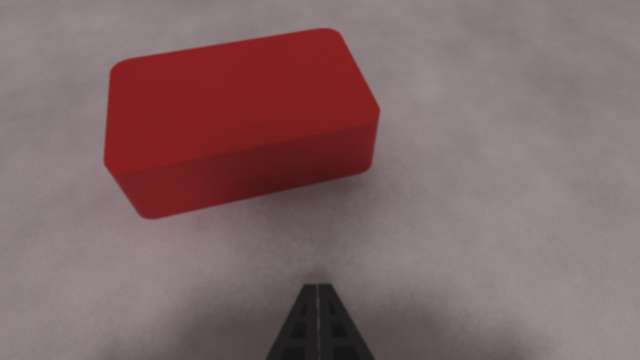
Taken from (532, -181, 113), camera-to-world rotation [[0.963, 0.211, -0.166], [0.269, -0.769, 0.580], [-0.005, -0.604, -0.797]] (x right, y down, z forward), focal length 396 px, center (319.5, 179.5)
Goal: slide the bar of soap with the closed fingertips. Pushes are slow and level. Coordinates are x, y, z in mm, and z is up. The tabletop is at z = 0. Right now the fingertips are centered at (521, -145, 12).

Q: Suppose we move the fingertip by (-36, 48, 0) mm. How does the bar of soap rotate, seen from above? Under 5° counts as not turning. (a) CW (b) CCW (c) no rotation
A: c
